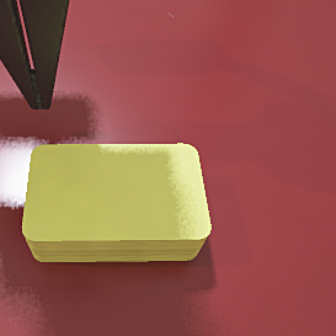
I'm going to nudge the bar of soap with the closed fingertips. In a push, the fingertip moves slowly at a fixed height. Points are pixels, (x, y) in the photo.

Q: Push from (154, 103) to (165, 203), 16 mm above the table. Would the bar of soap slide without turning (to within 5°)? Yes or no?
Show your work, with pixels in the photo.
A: In the photo, it goes mostly down.
The center of mass is at (115, 202).
The push's line passes right of the center of mass.
Pushing down, right of the center of mass, turns it clockwise.
Answer: No
